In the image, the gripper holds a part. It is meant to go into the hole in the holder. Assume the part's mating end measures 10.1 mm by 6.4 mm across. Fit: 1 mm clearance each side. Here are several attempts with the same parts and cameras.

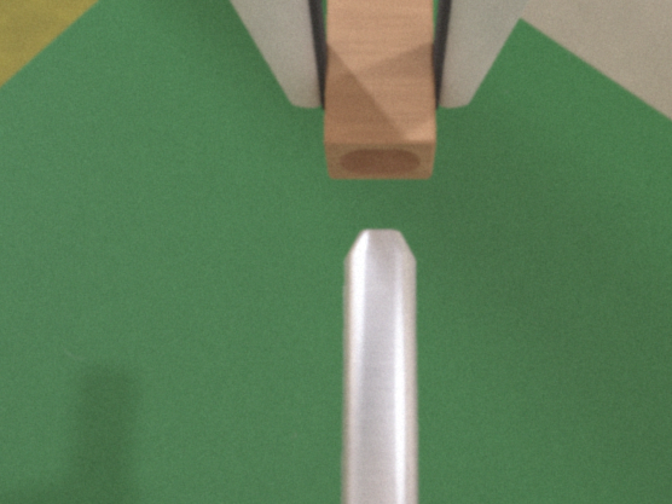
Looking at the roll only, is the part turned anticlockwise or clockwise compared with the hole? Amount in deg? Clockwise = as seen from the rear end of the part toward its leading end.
0°
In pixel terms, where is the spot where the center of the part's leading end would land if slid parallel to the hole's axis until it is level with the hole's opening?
[380, 162]
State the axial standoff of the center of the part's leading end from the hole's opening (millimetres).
11 mm

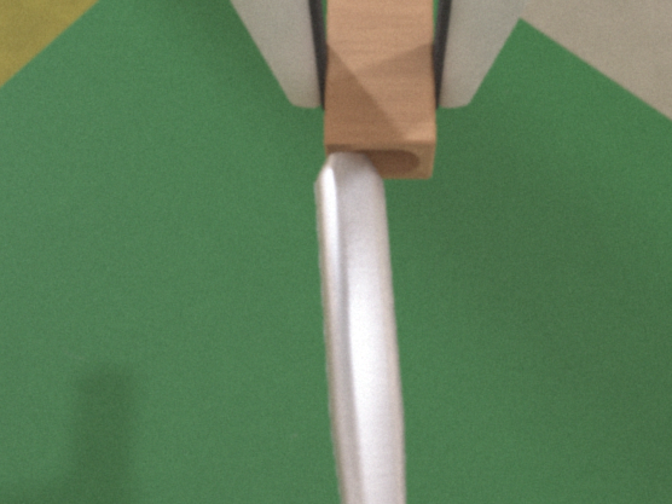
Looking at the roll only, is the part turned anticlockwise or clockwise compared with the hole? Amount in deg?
clockwise, 21°
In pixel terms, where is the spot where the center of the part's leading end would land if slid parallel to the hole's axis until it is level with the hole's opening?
[347, 154]
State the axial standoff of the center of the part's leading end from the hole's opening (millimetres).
1 mm

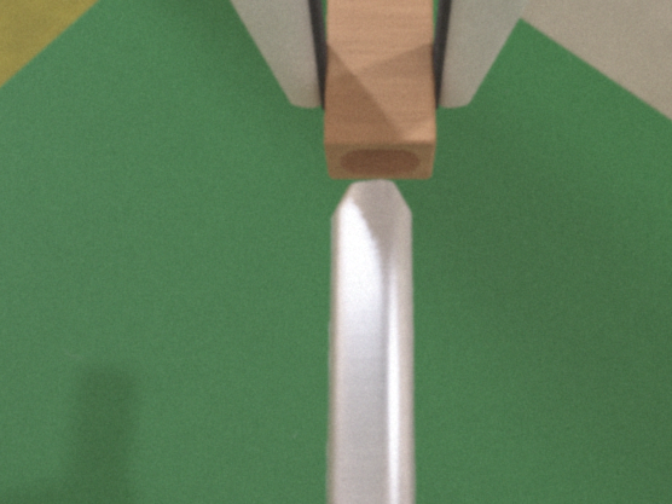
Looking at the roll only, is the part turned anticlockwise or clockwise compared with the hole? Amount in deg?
anticlockwise, 16°
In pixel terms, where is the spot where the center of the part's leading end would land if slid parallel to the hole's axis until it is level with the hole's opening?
[371, 111]
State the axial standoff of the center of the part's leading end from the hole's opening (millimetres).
11 mm

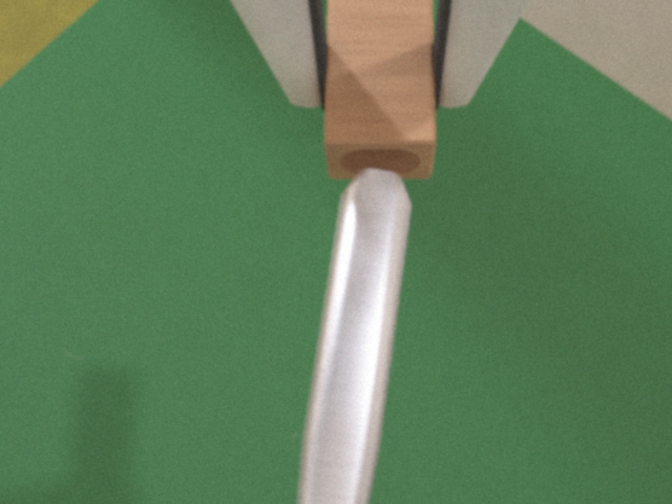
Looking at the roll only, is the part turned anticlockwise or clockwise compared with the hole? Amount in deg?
clockwise, 5°
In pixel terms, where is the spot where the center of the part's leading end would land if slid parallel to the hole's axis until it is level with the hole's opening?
[379, 153]
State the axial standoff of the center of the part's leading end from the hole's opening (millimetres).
4 mm

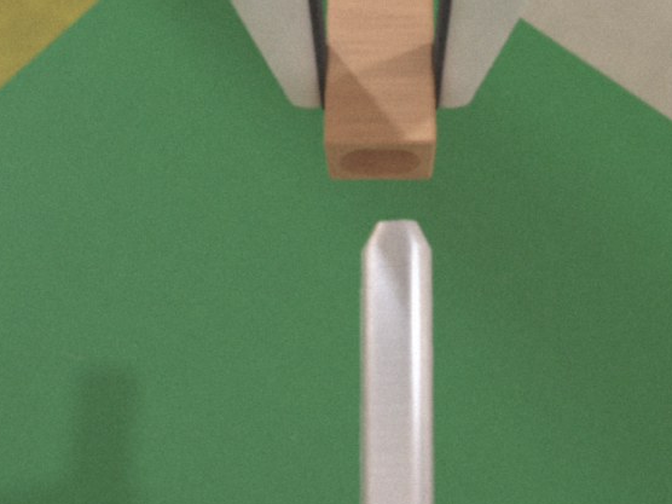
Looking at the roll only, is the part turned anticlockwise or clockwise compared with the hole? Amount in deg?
anticlockwise, 15°
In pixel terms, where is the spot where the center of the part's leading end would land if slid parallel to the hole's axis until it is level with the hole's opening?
[395, 160]
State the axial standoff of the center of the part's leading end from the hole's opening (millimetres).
10 mm

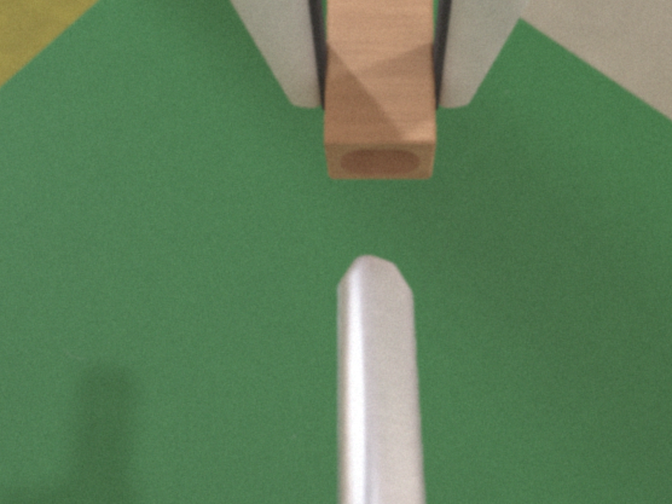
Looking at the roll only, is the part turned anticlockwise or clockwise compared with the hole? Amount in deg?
clockwise, 33°
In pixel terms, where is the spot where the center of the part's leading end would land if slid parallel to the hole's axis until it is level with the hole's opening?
[374, 131]
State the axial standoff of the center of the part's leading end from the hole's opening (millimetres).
20 mm

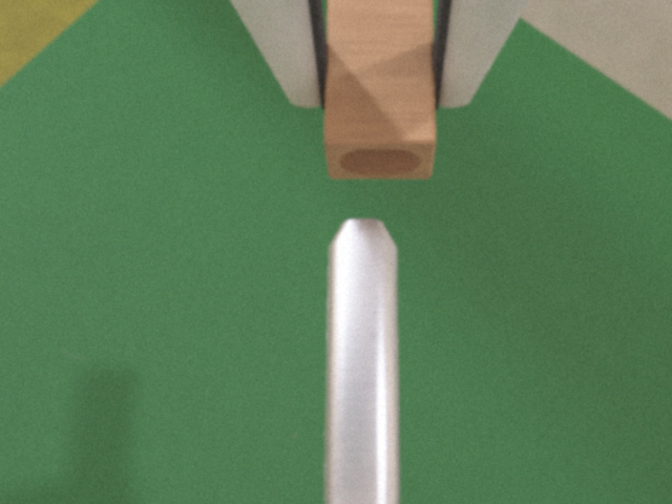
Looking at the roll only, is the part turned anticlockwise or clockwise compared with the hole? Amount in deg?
anticlockwise, 4°
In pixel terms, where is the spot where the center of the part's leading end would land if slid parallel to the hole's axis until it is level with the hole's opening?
[362, 171]
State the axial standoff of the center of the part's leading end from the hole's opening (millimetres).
9 mm

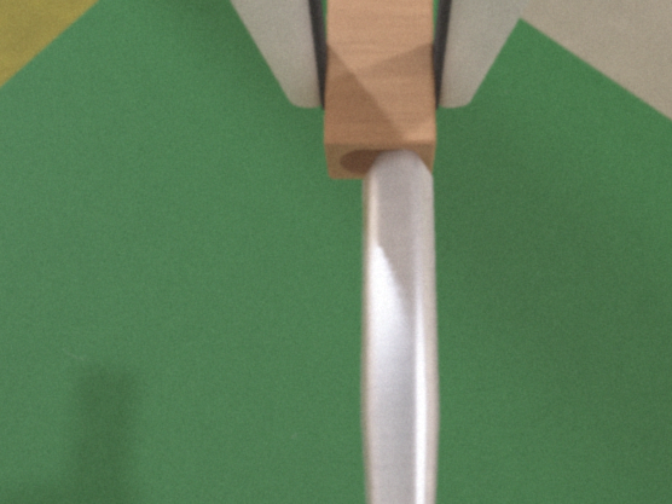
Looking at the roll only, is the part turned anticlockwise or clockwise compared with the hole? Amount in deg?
anticlockwise, 11°
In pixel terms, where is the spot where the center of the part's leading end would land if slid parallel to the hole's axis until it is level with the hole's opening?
[397, 155]
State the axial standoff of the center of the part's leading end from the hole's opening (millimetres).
0 mm
